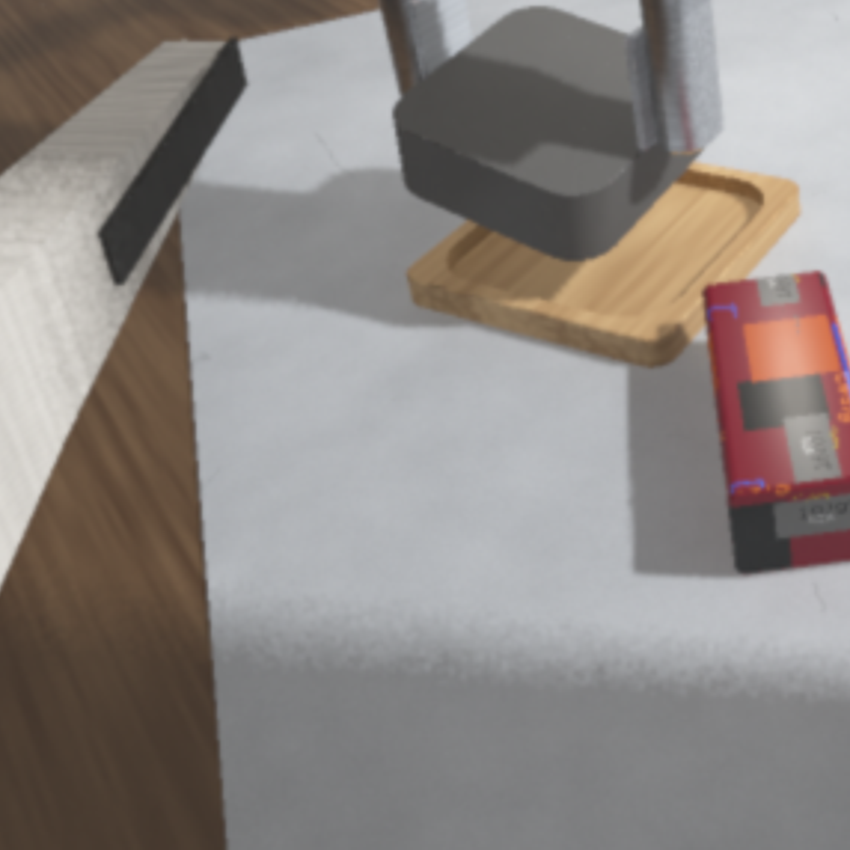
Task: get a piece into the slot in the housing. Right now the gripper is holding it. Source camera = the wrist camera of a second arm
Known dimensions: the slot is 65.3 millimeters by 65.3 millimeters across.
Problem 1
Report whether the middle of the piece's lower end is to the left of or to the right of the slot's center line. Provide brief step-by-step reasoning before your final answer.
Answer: Lower end at (558, 157), slot at (608, 226)
Gap along the axis ≈ 19.5 mm
Pushed straight in, it lands at (569, 224)
Its miss has a component of 38.6 px left
Scale that way ≈ 4.01 px/mm
Offset = 38.6 / 4.01 = 9.6 mm
Final answer: left
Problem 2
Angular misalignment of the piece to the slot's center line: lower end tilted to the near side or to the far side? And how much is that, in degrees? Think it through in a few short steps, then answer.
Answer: If it were straight, the piece would be seen about 62° from end-on
It's seen about 50° from end-on
Its back end leans 62 - 50 = 12° to the near side, so its lower end points to the far side
Final answer: far side, 12 deg
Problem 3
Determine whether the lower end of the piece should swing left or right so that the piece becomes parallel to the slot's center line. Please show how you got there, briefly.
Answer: Lower end at (558, 157)
20 mm back along its center line: (553, 92)
If it were straight, that would be at (546, 84)
The difference has a component of 6.3 px right
At about 4.24 px/mm, that's 6.3 / 4.24 = 1.5 mm
Its back end leans asin(1.5 / 20) = 4° that way, so its lower end points left
Final answer: right
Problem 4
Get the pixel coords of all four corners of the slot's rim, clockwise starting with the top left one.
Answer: (423, 269), (573, 147), (782, 186), (653, 327)
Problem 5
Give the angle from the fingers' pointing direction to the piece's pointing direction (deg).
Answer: 13 deg
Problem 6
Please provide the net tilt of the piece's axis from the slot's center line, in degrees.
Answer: 13 deg
